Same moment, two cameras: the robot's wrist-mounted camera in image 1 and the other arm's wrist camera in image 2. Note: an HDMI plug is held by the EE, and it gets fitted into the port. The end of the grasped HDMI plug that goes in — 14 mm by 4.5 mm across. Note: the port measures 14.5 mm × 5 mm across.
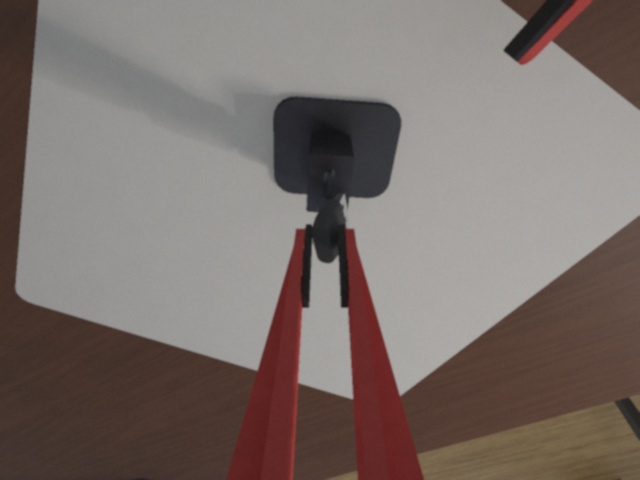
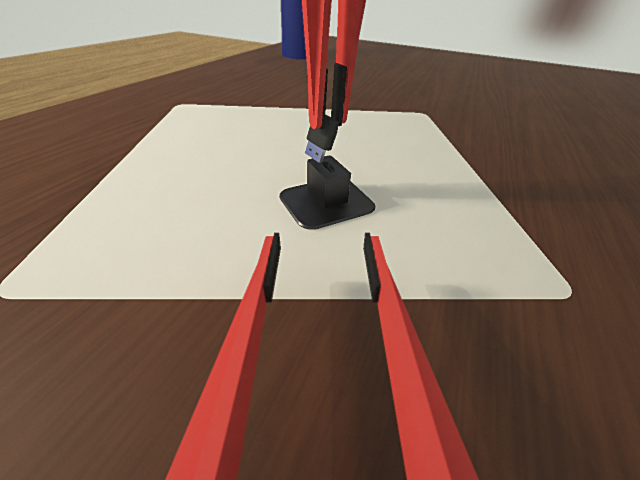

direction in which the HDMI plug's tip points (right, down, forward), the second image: [-0.31, 0.81, 0.50]
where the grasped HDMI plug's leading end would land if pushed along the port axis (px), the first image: (341, 203)
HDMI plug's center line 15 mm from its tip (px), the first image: (331, 227)
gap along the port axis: 3 mm
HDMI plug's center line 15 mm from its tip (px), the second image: (321, 135)
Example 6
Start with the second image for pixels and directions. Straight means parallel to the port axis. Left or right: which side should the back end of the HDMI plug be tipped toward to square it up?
Left
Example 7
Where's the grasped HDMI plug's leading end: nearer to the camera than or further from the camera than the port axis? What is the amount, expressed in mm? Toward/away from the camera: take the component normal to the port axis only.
5 mm further
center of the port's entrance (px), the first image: (329, 185)
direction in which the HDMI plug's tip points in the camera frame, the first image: [0.31, -0.56, 0.77]
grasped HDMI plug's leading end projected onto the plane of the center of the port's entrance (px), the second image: (313, 162)
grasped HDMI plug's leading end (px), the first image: (342, 207)
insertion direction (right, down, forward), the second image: [-0.05, 0.76, 0.65]
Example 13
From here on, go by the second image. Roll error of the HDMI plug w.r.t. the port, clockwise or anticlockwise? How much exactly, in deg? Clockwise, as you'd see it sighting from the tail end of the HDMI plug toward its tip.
16 deg anticlockwise
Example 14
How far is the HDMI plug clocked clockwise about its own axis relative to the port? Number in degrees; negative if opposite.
-16
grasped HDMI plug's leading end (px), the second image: (314, 158)
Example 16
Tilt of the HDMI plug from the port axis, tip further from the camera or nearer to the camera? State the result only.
nearer
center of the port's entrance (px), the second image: (328, 166)
